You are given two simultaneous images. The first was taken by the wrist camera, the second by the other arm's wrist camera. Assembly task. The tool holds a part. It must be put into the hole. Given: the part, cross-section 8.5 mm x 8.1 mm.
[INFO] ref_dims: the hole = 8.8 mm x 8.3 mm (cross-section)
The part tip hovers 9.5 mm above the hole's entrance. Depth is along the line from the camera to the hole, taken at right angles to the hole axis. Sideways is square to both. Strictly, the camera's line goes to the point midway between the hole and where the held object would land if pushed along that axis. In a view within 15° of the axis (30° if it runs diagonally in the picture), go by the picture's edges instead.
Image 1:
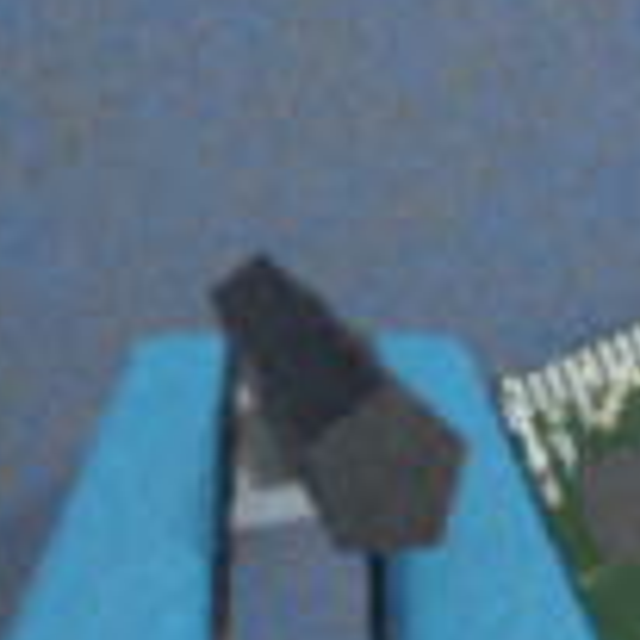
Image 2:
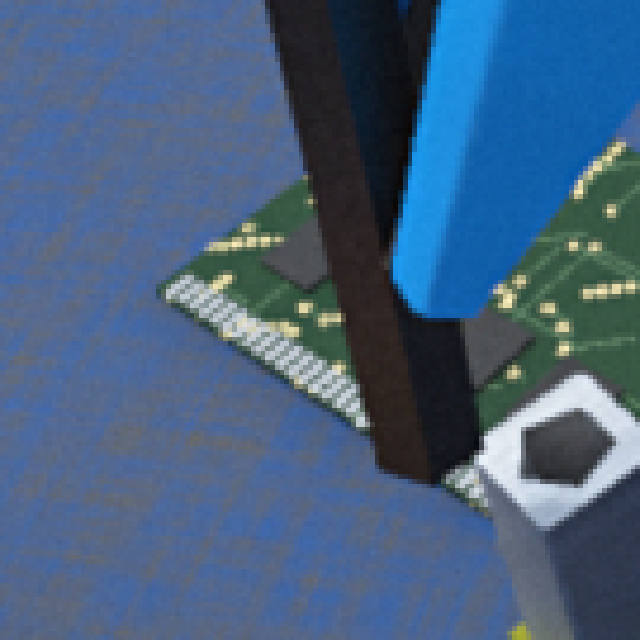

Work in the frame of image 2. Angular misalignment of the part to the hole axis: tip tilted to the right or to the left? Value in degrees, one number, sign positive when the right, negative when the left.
-4
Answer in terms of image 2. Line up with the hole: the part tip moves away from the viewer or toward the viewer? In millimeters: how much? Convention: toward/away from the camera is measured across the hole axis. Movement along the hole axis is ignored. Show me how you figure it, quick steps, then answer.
Tip at [431, 449], hole at [564, 448]
Gap along the axis ≈ 9.5 mm
Pushed straight in, it lands at [455, 518]
Its miss has a component of 32.1 px toward the viewer
Scale that way ≈ 9.38 px/mm
Offset = 32.1 / 9.38 = 3.4 mm
=> 3.4 mm away
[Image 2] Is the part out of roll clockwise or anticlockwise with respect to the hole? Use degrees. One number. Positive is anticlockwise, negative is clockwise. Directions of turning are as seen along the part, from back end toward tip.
-10
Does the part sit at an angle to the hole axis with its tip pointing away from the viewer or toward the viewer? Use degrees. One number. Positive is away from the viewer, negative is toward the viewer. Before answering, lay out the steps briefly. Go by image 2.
If it were straight, the part would be seen about 40° from end-on
It's seen about 48° from end-on
Its back end leans 48 - 40 = 8° away from the viewer, so its tip points toward the viewer
=> -8
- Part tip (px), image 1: [260, 308]
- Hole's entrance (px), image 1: [279, 439]
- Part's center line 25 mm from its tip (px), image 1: [302, 362]
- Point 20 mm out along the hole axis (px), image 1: [276, 468]
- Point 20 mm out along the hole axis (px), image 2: [523, 293]
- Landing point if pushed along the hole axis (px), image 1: [262, 304]
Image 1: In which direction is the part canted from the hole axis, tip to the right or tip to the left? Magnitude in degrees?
8° left
